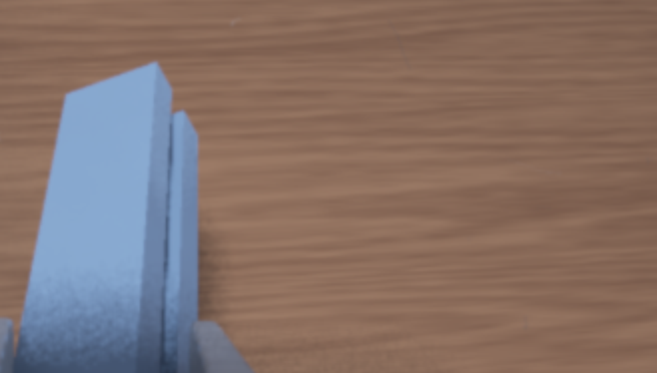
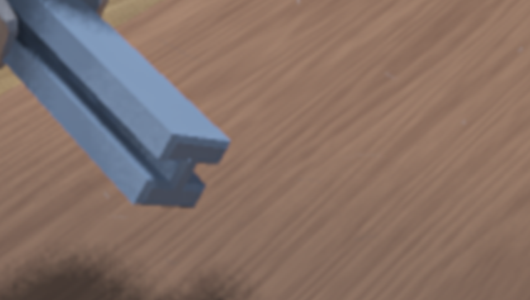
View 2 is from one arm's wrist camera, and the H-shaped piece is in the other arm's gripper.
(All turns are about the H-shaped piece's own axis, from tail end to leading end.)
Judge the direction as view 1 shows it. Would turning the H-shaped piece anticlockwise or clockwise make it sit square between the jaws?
clockwise
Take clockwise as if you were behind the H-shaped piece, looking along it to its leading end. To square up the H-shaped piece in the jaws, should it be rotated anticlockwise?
no
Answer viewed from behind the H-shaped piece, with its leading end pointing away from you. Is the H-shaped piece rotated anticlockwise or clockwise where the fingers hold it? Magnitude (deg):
anticlockwise, 27°
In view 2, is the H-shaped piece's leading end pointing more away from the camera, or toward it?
toward
